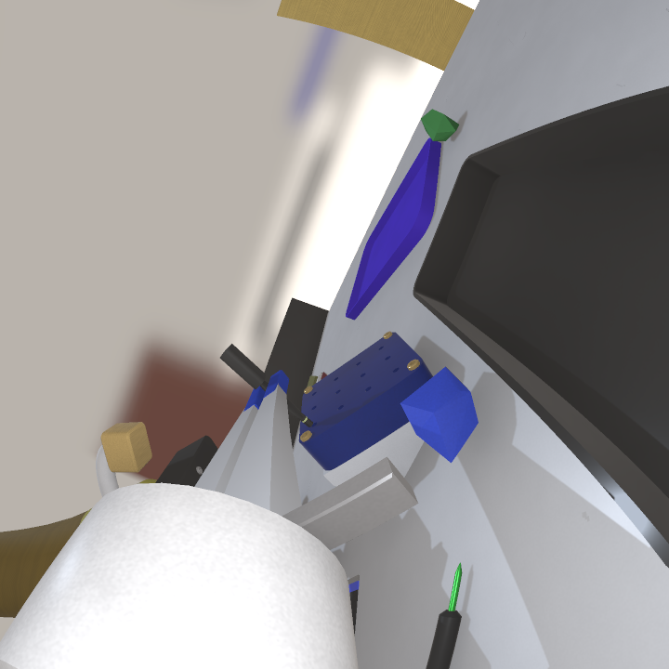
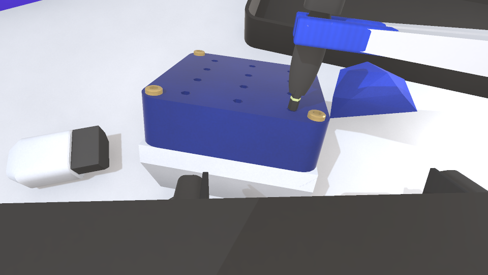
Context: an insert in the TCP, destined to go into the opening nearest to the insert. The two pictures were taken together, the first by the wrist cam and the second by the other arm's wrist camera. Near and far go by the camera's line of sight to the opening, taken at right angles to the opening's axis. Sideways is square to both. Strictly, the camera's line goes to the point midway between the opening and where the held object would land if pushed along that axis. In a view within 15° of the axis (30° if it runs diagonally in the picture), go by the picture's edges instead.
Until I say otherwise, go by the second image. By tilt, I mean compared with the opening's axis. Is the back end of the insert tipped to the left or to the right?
right

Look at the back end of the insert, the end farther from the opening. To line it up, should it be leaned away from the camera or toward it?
Away

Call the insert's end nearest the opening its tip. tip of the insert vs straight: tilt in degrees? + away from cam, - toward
+9°

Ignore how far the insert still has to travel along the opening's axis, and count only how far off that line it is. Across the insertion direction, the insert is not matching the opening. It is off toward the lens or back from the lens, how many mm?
Toward the lens, 1.3 mm.

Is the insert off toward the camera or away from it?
toward
